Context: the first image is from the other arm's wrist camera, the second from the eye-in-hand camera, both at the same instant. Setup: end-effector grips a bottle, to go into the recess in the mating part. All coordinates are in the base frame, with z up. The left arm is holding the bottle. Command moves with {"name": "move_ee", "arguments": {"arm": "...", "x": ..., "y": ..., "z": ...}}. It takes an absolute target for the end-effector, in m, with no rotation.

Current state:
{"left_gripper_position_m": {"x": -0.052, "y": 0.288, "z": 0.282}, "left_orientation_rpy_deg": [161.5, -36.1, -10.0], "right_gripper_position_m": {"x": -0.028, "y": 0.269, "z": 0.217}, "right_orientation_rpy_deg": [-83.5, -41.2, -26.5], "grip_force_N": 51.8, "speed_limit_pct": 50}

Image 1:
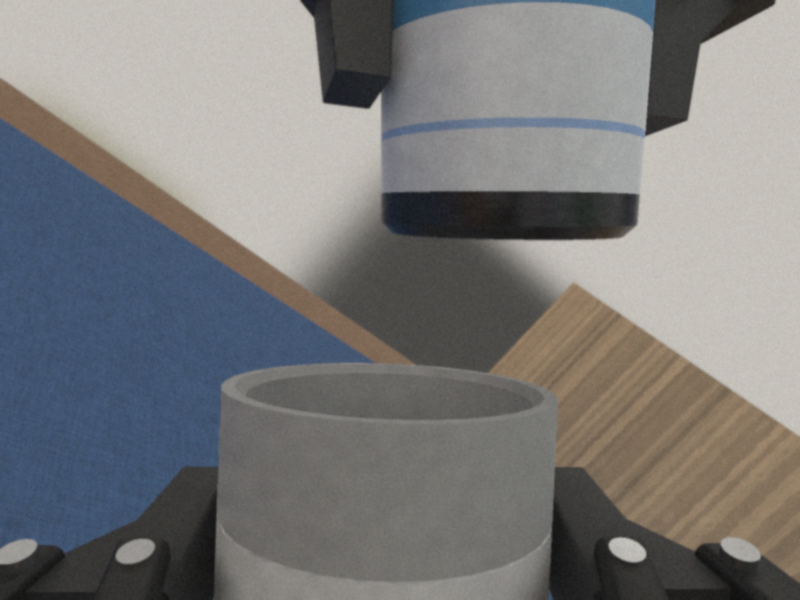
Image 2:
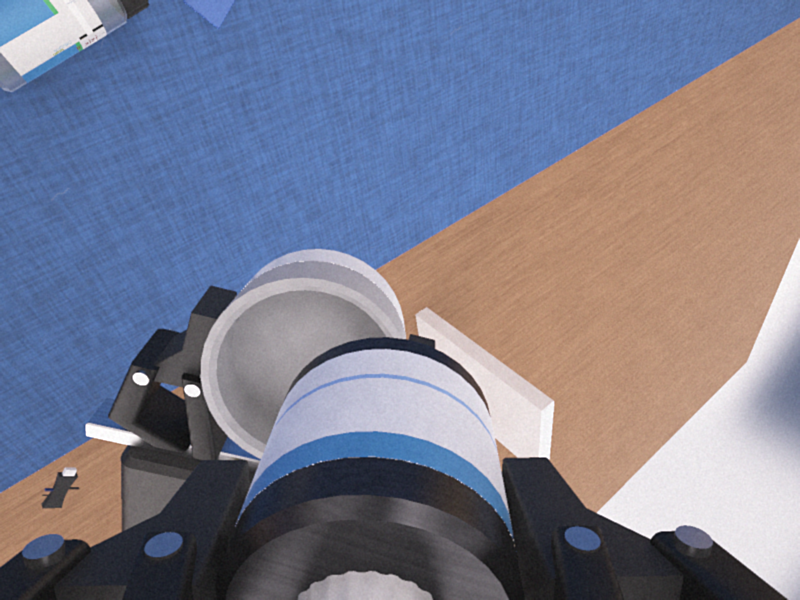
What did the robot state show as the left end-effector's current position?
{"x": -0.052, "y": 0.288, "z": 0.282}
